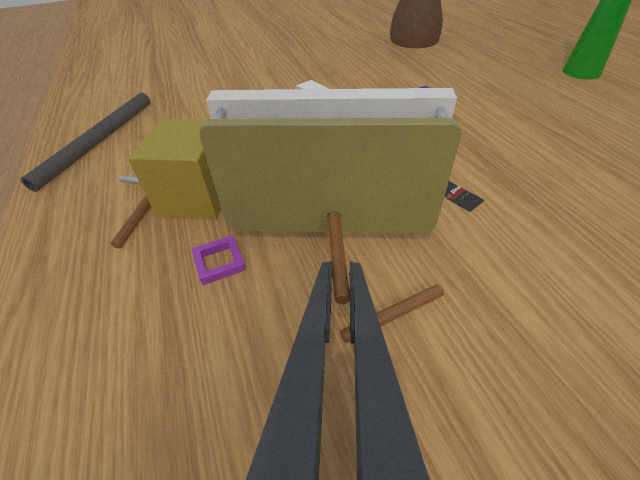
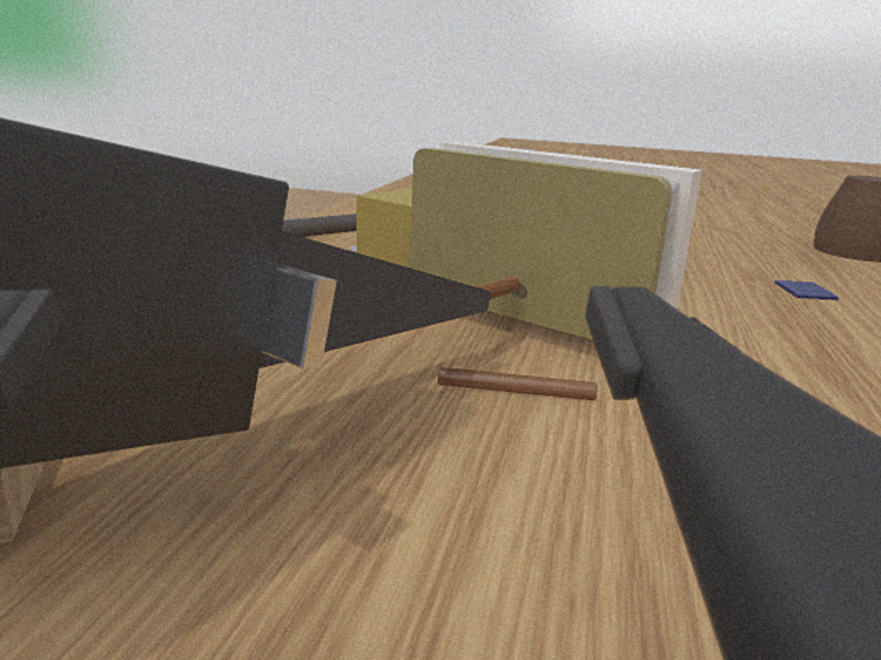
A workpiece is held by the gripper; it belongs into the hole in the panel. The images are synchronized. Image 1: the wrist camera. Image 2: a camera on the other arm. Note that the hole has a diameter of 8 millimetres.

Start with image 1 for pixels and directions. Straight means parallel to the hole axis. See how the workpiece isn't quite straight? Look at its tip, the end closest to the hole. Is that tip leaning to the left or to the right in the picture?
Left
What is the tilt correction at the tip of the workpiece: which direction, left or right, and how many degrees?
Right, 5°
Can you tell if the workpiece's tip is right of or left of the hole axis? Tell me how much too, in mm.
Right, 0.1 mm
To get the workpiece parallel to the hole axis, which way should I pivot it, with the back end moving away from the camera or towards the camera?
Away
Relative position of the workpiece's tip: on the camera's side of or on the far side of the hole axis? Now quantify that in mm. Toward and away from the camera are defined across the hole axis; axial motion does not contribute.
Camera's side, 4.6 mm
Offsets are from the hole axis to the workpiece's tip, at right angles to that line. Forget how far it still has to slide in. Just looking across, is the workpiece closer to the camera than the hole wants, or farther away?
closer
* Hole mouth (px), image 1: x=333, y=216
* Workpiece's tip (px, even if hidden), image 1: x=333, y=216
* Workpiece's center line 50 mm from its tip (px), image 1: x=341, y=284
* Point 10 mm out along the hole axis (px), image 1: x=333, y=228
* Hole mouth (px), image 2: x=519, y=291
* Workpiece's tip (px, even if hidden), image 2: x=514, y=284
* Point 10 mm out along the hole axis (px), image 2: x=507, y=296
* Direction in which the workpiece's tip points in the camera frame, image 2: [0.52, -0.17, 0.83]
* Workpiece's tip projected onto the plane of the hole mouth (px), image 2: x=520, y=282
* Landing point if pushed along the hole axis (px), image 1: x=334, y=210
